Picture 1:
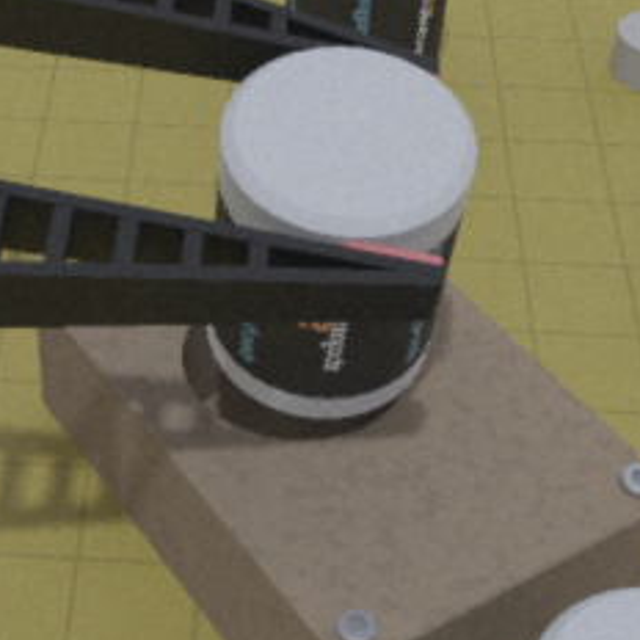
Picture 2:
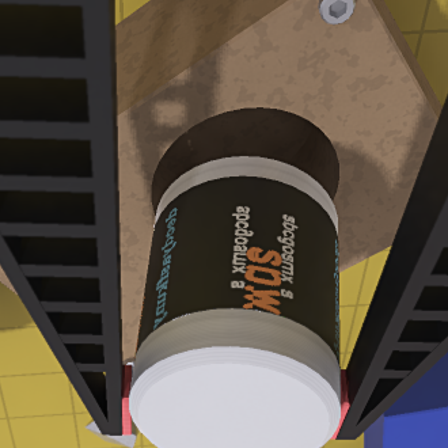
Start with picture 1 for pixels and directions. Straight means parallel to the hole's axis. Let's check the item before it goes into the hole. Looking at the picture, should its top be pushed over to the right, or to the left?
Left
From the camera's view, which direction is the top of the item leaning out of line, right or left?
Right
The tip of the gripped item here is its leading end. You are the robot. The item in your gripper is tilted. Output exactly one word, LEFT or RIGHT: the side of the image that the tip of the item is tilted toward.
LEFT
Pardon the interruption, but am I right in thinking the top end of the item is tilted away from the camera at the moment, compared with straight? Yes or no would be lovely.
No
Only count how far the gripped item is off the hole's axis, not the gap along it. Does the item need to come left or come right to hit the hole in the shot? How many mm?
Left, 3.4 mm
